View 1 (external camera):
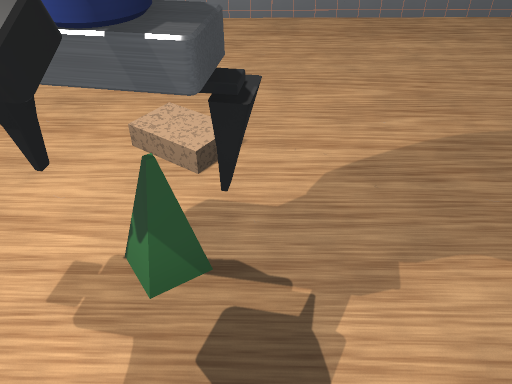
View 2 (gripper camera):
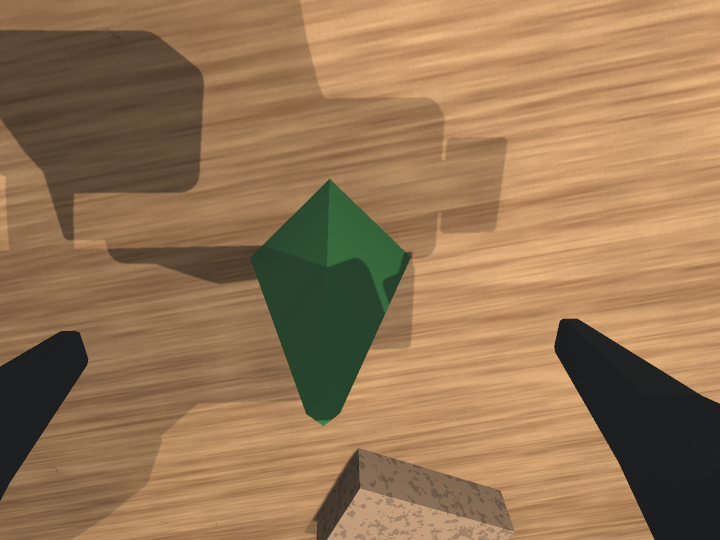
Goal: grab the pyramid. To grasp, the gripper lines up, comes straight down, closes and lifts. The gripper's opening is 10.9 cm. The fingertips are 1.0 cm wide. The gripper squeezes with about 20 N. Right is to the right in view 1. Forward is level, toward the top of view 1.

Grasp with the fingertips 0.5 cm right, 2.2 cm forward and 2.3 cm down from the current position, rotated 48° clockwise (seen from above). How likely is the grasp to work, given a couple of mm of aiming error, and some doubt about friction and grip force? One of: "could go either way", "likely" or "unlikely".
likely
